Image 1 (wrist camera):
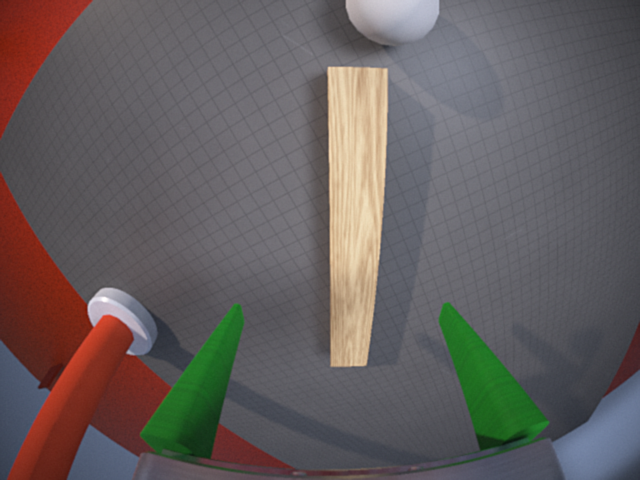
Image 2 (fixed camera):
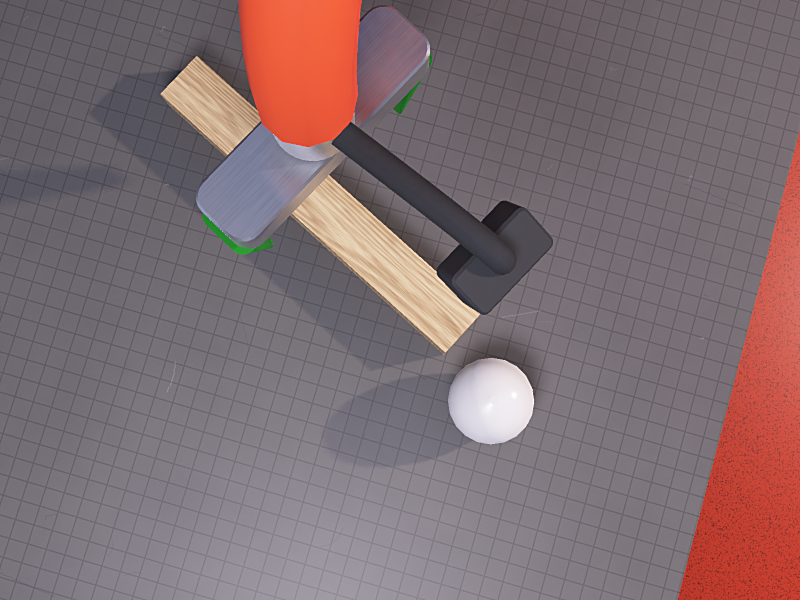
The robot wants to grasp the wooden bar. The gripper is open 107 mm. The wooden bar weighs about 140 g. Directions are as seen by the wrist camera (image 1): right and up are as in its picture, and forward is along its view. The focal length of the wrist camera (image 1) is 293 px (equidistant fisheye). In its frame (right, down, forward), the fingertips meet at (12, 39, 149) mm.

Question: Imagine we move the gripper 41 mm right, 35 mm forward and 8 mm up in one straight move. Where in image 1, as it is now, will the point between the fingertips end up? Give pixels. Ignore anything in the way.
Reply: (401, 287)

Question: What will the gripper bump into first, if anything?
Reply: Nothing

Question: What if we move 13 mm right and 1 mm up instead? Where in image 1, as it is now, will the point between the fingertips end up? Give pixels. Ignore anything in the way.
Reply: (369, 312)

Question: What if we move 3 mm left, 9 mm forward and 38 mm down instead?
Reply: (335, 373)

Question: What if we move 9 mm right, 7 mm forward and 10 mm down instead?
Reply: (359, 328)

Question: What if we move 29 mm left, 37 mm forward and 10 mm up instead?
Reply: (294, 284)
